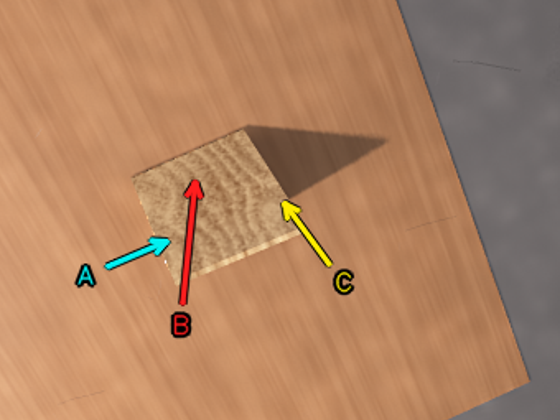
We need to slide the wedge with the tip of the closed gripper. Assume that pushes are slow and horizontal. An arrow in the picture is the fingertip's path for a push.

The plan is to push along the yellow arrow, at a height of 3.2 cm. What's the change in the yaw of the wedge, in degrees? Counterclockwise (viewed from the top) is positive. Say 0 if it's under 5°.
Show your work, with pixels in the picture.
The push goes from [329, 264] to [284, 203].
In the picture, it goes mostly up.
The center of mass is at [212, 212]. Projected to the push's height, it's at [219, 217].
The push's line passes right of the center of mass.
Pushing up, right of the center of mass, turns it counterclockwise.
Answer: 40
